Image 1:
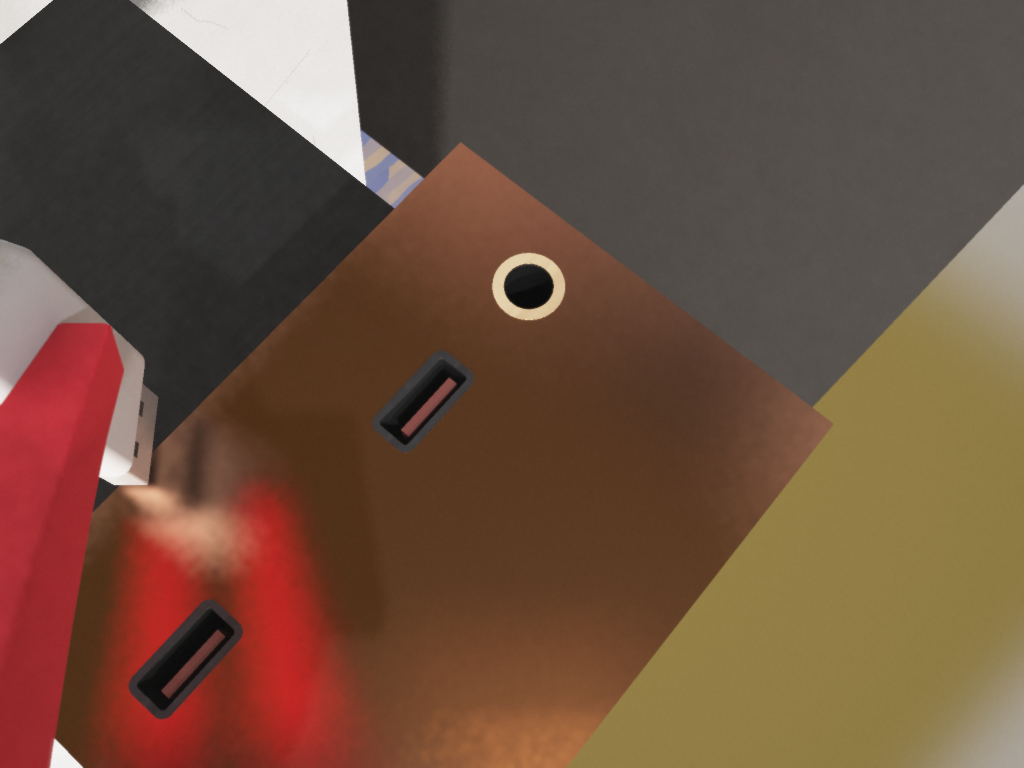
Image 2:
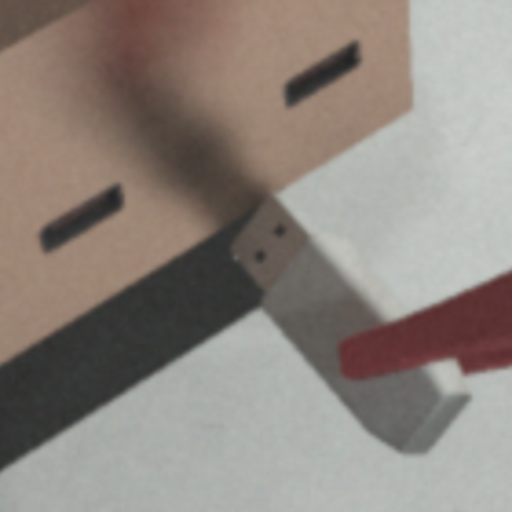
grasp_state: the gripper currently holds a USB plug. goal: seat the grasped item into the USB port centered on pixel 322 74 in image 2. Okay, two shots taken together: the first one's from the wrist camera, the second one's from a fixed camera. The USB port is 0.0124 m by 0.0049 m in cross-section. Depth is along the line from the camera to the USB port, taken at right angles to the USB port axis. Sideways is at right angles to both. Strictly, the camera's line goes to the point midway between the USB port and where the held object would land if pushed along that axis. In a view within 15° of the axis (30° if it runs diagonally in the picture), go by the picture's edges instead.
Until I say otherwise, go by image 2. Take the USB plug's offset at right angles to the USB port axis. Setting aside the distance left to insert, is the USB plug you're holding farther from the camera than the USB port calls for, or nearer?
Farther
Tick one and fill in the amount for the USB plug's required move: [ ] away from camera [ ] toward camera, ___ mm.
Toward camera, 17 mm
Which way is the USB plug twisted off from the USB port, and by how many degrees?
Counterclockwise, 40°
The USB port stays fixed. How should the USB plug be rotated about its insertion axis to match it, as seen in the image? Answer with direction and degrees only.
clockwise 40 degrees
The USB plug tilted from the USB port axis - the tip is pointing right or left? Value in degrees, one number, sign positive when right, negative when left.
0
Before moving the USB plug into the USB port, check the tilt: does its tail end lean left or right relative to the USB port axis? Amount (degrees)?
0°
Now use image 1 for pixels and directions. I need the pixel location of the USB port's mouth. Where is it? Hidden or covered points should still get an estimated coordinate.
(186, 658)
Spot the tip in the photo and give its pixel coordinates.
(136, 440)
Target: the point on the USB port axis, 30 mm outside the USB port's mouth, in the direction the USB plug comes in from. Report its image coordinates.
(82, 643)
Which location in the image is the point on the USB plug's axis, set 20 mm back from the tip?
(69, 392)
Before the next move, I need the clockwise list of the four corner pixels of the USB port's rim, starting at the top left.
(208, 605), (236, 632), (163, 712), (135, 685)
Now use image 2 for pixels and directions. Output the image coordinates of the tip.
(257, 221)
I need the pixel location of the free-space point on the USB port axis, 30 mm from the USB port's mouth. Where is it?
(442, 200)
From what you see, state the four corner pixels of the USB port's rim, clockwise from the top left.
(288, 84), (354, 44), (356, 64), (290, 104)
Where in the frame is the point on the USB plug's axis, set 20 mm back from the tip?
(332, 306)
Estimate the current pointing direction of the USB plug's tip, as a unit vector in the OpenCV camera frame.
[-0.59, -0.61, 0.53]
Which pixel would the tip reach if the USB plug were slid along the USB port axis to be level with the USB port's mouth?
(253, 217)
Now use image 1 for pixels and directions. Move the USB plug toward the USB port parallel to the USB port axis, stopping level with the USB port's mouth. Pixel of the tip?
(139, 442)
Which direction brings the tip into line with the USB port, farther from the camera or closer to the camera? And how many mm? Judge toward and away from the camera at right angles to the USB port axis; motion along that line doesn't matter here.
19 mm closer
